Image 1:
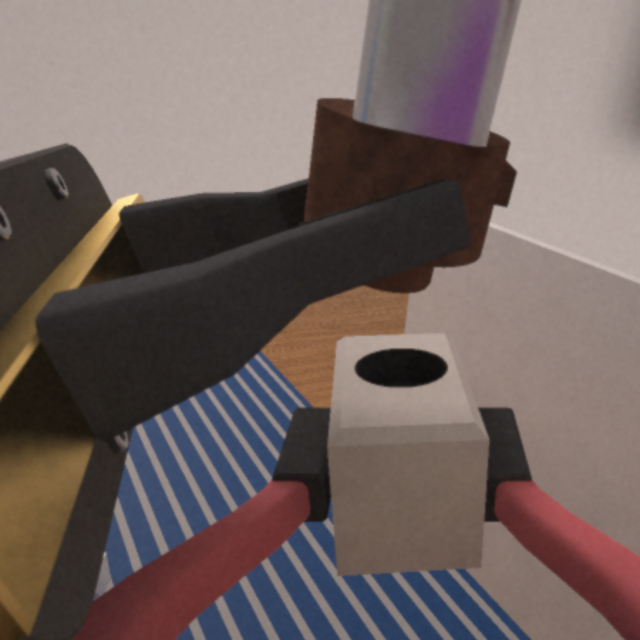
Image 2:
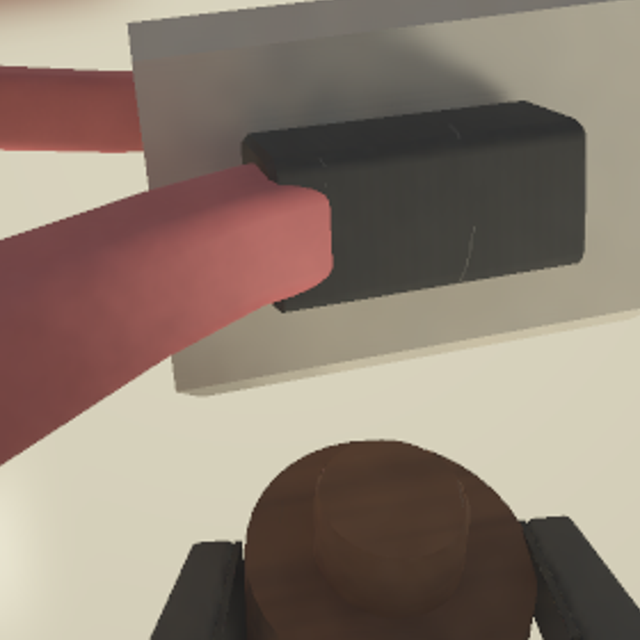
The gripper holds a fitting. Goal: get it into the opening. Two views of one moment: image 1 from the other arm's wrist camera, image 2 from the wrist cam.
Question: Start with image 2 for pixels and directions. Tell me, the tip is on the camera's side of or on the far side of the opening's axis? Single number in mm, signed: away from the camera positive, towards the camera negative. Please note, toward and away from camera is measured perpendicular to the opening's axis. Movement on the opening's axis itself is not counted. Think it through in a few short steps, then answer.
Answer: Image 2: tip at (391, 494), opening at (413, 297)
Image 1: tip at (386, 276), opening at (401, 366)
Let g be the gap along the axis, d the offset away from image 2's camera, and s the offset to the right in image 2
s ≈ -3.6 mm
In image 2 it looks 19.6 mm out along the axis: 0.9 g - 0.44 d - 0.01 s = 19.6
In image 1 it looks -2.5 mm across the axis (right is positive): 0.94 d - 0.33 s = -2.5
Solving: g = 19.8 mm, d = -3.9 mm
=> -3.9
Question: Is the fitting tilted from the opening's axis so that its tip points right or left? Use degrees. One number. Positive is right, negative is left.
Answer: 7
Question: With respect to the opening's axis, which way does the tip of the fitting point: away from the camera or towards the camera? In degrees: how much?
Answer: towards, 10°
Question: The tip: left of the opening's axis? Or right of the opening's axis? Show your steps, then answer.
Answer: Tip at (391, 494), opening at (413, 297)
Gap along the axis ≈ 19.9 mm
Pushed straight in, it lands at (377, 316)
Its miss has a component of 36.6 px left
Scale that way ≈ 10.06 px/mm
Offset = 36.6 / 10.06 = 3.6 mm
=> left
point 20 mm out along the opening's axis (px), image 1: (400, 268)
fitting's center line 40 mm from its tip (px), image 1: (434, 17)
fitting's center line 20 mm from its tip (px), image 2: (382, 627)
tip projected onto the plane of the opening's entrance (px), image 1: (388, 377)
